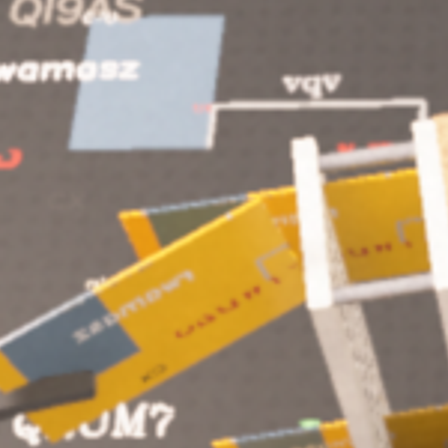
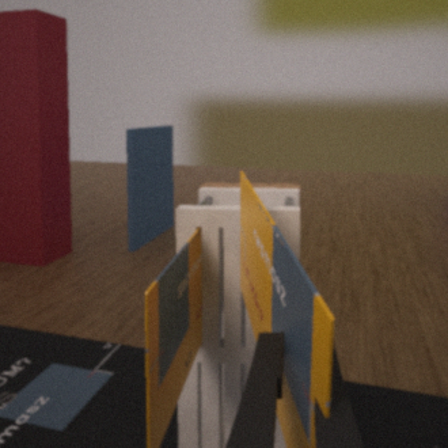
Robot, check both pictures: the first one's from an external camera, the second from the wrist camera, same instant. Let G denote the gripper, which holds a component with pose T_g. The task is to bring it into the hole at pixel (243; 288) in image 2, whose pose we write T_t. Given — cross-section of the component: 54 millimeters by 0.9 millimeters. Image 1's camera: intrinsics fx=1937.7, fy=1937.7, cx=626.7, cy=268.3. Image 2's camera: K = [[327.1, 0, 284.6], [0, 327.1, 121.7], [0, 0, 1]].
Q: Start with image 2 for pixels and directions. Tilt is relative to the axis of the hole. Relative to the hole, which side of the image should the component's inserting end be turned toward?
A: Right
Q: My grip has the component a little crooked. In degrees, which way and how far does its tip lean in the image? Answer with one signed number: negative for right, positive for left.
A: 21°
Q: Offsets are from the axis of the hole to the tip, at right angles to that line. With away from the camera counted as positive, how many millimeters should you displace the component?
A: 26 mm
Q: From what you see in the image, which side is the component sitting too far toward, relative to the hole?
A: The left
